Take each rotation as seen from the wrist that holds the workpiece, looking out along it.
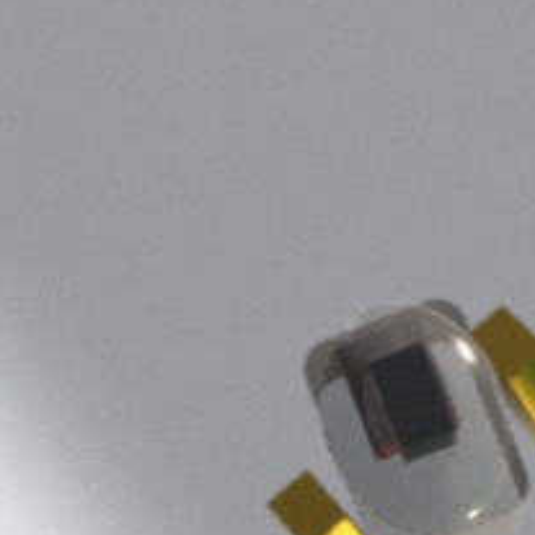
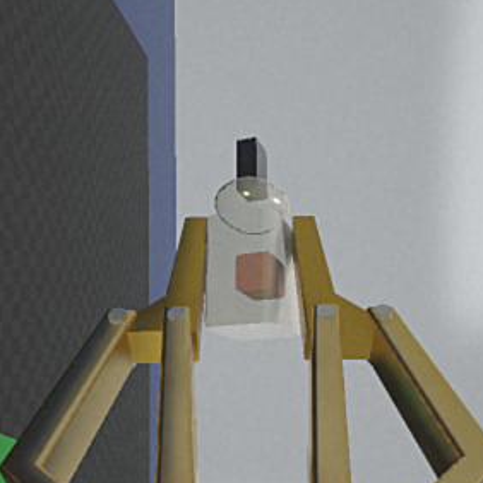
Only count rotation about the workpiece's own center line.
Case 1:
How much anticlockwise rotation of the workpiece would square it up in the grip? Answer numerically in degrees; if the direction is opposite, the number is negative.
-18.9

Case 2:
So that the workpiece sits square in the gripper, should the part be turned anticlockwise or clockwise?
Clockwise
